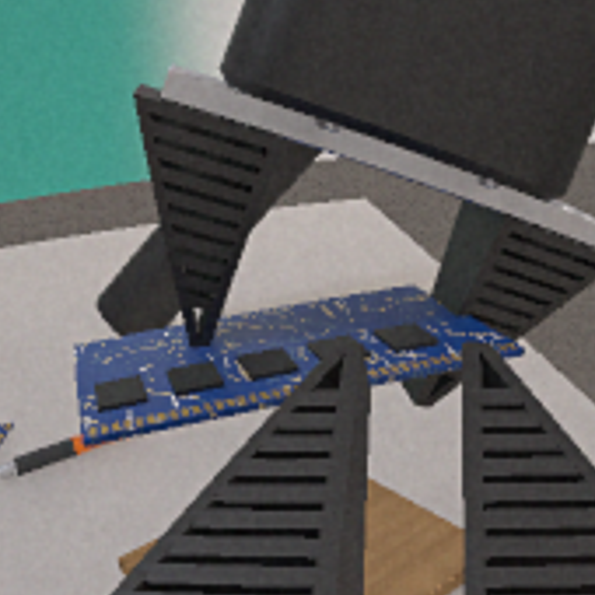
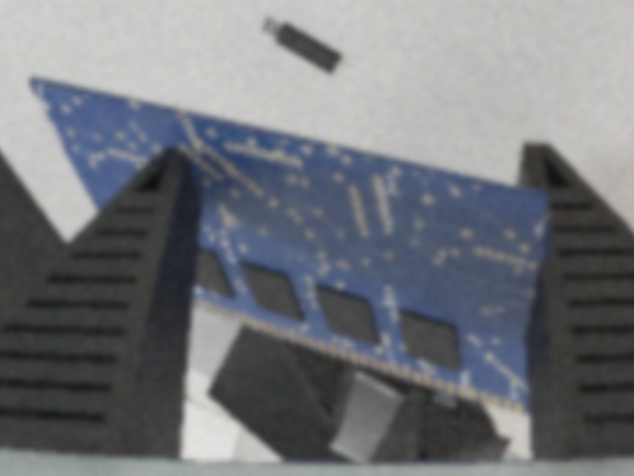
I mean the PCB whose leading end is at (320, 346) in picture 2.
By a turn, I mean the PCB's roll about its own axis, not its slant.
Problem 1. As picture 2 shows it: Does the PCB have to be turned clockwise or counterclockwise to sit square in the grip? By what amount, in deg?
24° counterclockwise
